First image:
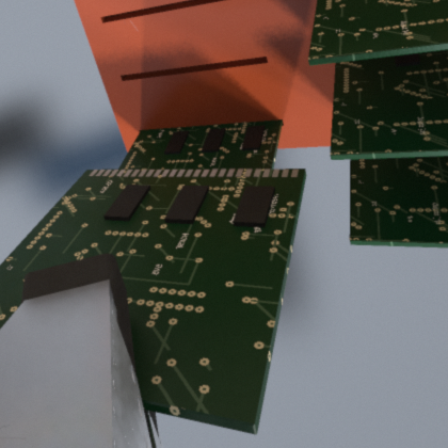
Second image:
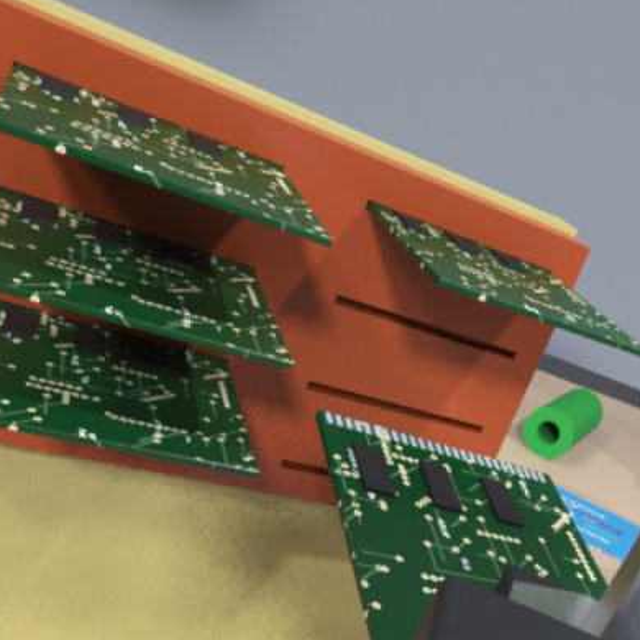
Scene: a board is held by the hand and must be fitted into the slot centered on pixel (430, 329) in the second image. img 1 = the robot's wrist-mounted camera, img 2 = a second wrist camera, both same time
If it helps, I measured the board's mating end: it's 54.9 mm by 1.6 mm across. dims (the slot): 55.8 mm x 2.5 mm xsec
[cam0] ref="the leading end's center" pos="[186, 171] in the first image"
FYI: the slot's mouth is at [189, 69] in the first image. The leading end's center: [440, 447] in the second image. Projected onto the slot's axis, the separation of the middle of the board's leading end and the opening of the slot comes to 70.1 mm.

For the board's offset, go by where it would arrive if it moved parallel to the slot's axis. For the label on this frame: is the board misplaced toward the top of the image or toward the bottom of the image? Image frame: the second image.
Top
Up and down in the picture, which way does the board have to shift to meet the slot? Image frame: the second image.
Down
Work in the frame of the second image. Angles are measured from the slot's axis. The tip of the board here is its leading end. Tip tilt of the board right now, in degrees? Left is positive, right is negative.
-4°
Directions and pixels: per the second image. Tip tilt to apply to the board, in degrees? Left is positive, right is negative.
+4°
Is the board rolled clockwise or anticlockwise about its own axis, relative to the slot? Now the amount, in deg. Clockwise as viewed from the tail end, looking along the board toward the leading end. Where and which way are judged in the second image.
clockwise, 2°
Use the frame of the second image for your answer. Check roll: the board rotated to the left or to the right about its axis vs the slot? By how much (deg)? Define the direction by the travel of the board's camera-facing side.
right, 2°
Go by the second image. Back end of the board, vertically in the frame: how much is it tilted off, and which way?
7°, down
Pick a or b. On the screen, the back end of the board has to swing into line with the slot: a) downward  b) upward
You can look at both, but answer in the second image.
b
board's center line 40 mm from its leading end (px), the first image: [126, 275]
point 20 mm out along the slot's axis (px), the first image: [175, 96]
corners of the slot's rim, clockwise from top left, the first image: [120, 75], [266, 56], [268, 62], [122, 81]
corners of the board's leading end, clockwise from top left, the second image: [321, 409], [545, 473], [542, 478], [318, 416]
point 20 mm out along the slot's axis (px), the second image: [452, 357]
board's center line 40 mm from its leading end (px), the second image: [494, 578]
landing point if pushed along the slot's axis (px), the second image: [363, 326]
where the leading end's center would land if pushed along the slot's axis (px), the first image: [235, 51]
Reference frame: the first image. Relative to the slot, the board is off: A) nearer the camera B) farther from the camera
A
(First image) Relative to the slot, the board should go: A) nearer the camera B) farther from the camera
B
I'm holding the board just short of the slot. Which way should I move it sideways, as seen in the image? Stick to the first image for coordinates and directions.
Left.
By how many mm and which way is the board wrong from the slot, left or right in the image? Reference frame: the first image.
12 mm right
